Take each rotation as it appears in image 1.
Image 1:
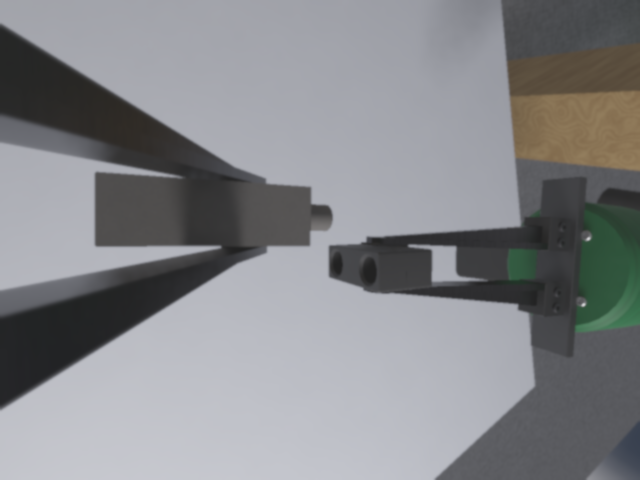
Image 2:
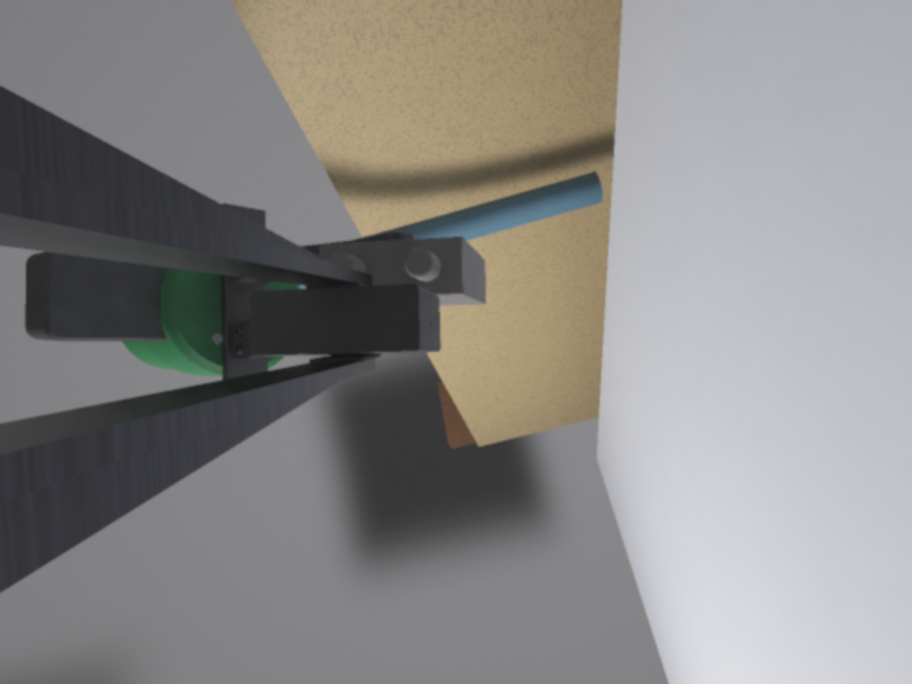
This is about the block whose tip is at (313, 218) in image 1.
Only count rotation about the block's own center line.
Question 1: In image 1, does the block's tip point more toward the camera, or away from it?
away

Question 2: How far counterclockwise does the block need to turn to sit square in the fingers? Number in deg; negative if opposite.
-0.6
